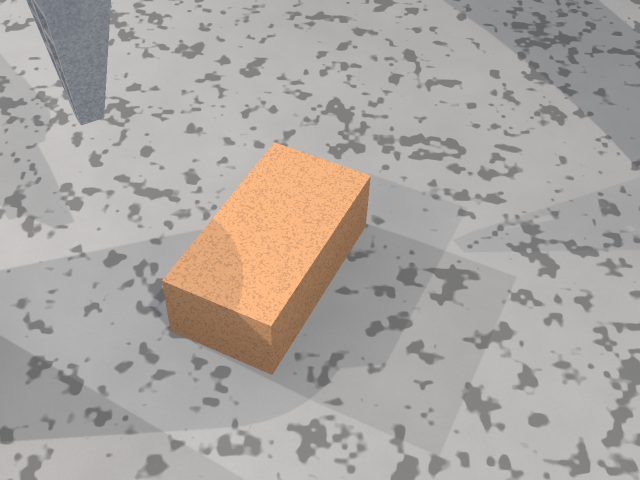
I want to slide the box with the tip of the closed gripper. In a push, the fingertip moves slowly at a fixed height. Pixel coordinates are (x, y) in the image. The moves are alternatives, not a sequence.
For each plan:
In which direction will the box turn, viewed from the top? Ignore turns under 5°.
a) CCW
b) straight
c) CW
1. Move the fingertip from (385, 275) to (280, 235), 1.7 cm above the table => a
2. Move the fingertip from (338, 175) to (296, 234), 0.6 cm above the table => b
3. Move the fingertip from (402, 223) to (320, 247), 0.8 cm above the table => a
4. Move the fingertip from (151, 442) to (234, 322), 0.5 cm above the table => b
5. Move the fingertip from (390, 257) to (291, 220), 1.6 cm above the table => a
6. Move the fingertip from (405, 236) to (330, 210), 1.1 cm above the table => a
